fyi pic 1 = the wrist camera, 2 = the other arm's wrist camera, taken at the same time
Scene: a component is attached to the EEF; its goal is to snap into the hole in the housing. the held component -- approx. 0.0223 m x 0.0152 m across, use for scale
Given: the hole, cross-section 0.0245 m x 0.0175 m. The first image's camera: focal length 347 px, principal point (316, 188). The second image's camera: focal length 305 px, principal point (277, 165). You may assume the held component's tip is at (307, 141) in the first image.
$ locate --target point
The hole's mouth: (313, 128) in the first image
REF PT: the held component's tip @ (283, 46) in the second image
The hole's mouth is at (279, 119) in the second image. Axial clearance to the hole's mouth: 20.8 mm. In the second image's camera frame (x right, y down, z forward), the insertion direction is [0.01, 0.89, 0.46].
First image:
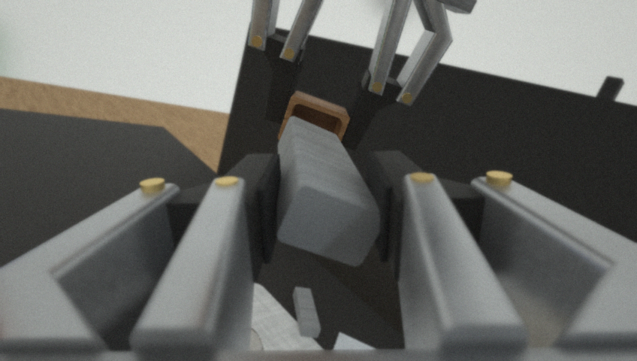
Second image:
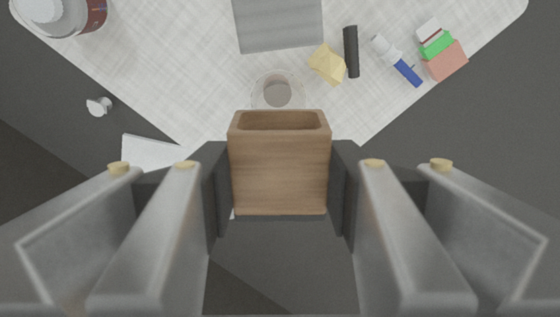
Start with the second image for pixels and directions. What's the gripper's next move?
Tilt the component's rear end 7 deg right, pivoting on its tip. Roll it 5 deg counterclockwise, as seen from its rear end. Shift the component 1 mm left and 2 mm toward the camera. Then guide it straight in.
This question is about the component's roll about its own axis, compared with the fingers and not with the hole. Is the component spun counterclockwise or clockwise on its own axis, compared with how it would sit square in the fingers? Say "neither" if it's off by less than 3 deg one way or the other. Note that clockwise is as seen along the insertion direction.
clockwise
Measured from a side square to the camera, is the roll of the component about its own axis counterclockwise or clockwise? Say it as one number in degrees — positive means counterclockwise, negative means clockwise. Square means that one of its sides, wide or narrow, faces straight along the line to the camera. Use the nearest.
-5
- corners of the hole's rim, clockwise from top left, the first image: (294, 101), (344, 119), (331, 153), (283, 136)
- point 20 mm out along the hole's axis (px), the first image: (312, 137)
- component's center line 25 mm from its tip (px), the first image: (313, 160)
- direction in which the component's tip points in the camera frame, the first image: [-0.10, -0.39, 0.91]
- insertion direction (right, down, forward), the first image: [0.01, -0.35, 0.94]
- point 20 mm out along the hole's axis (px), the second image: (278, 50)
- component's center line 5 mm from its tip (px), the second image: (280, 26)
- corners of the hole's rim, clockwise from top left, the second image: (241, 111), (316, 110), (323, 129), (235, 130)
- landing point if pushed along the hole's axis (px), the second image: (283, 117)
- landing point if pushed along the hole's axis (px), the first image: (309, 131)
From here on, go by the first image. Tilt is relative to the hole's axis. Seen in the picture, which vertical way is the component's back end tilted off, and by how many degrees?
Down, 3°
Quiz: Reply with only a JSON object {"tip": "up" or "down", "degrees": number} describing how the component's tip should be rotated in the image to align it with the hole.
{"tip": "down", "degrees": 3}
